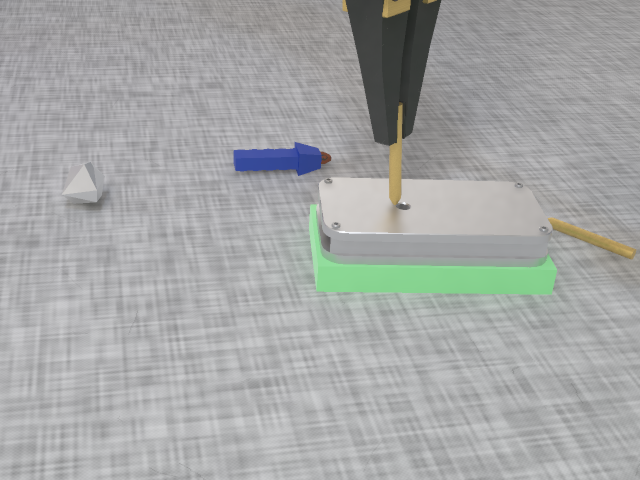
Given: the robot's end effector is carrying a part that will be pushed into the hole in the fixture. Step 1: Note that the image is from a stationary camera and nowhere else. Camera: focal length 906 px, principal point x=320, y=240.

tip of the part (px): x=395, y=203
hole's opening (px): x=403, y=206
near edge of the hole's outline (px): x=403, y=209
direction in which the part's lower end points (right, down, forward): [0.03, 0.88, 0.47]
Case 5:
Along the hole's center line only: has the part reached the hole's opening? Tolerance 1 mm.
yes
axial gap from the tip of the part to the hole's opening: 0 mm
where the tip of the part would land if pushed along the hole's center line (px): x=394, y=204
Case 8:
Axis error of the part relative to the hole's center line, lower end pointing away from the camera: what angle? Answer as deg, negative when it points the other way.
-1
